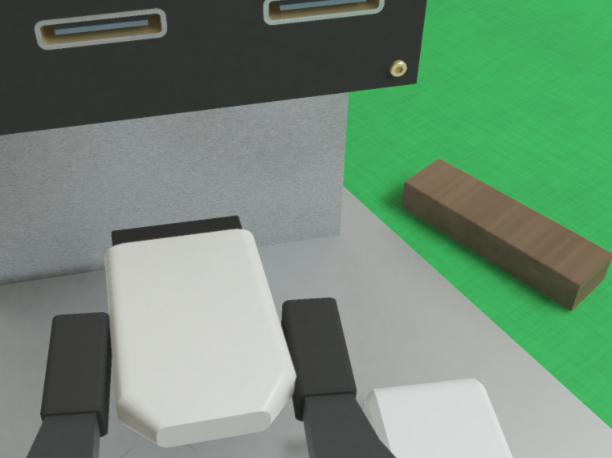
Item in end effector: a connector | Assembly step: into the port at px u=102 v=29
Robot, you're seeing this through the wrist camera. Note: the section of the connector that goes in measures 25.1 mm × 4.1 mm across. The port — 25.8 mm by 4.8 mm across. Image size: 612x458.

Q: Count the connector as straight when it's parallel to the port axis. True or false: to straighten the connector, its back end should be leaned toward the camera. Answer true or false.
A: false
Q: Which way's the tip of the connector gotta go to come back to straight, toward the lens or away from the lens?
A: Toward
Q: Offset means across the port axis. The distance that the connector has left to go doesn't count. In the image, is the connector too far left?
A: No
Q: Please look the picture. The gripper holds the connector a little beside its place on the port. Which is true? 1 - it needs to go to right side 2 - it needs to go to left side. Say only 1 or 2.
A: 2
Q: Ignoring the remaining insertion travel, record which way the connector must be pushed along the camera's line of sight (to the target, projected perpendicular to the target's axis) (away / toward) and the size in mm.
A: Toward, 22.4 mm
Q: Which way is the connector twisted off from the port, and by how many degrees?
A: Clockwise, 2°
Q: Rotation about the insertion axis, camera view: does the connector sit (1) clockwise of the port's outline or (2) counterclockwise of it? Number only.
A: 1
